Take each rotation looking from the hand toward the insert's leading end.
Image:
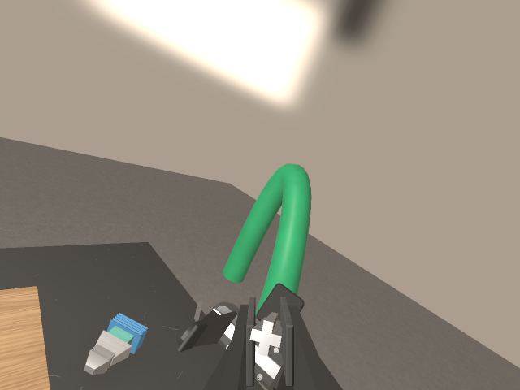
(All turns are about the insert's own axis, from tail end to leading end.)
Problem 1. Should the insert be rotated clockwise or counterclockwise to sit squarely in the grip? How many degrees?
13° counterclockwise

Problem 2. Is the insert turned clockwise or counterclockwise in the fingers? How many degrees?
13° clockwise
